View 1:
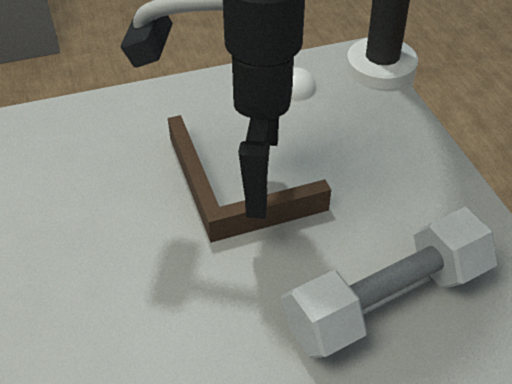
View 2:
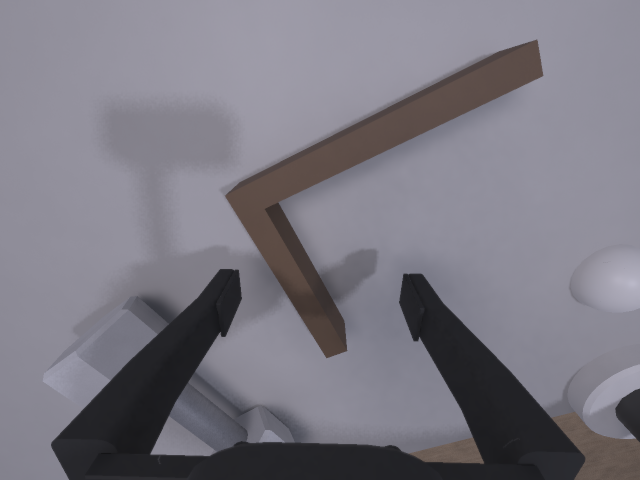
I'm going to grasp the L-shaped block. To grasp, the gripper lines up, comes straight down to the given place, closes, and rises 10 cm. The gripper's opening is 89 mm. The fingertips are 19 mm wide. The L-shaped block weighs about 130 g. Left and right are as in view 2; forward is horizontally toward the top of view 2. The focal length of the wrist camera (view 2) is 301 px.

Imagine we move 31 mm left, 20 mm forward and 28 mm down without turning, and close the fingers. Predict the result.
It's held firmly, and lifts cleanly.

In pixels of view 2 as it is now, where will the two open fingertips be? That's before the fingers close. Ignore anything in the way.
[199, 231] and [343, 234]
